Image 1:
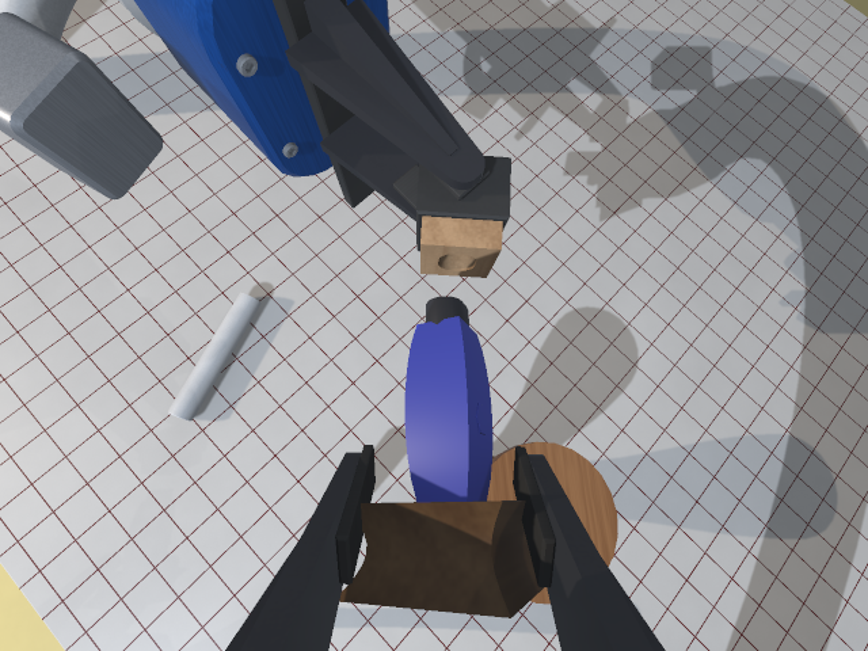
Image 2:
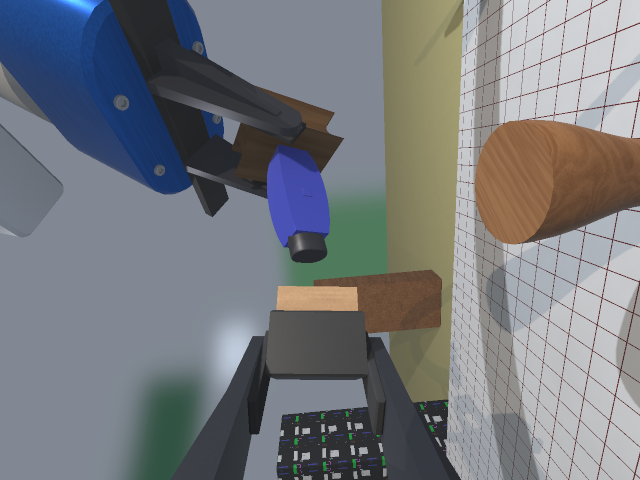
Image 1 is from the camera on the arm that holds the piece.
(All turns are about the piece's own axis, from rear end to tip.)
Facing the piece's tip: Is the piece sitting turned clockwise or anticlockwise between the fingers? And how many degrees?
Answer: 24.2° clockwise
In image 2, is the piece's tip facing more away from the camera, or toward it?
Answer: toward
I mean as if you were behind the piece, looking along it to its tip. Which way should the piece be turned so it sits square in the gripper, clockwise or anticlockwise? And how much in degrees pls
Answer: 24.2° clockwise
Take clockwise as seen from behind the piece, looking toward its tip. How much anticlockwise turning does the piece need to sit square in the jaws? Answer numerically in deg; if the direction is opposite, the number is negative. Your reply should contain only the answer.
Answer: -24.2
